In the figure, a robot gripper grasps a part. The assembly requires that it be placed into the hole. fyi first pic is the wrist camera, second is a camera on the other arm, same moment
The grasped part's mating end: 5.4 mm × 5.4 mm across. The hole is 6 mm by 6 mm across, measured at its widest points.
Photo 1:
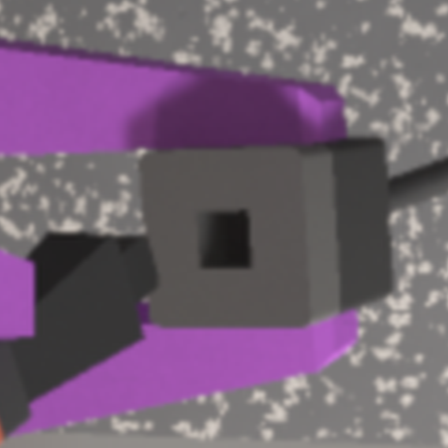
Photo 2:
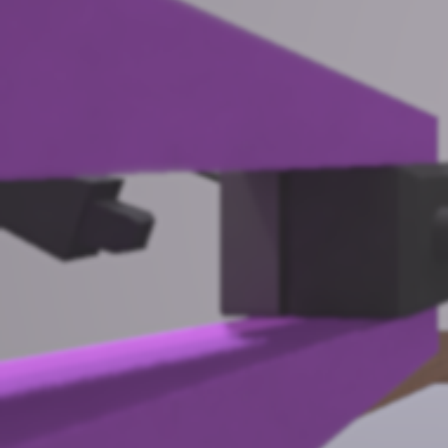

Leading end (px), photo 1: (135, 254)
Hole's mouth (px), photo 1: (224, 239)
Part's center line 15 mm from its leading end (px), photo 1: (41, 330)
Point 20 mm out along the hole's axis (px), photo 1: (121, 262)
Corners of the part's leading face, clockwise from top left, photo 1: (111, 235), (147, 235), (158, 274), (123, 273)
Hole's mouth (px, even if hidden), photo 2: (261, 234)
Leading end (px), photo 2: (142, 236)
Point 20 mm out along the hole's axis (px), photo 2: (114, 233)
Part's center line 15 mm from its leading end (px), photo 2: (31, 197)
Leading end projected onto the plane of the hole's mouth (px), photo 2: (255, 237)
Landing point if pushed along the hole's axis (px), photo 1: (211, 237)
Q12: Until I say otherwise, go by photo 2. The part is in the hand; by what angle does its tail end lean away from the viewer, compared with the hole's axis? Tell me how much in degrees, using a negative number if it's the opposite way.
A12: -8
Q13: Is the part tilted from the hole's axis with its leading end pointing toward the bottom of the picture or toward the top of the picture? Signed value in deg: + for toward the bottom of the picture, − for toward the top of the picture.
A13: 19
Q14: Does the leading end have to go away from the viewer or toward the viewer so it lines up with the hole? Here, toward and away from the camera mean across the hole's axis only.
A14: Away
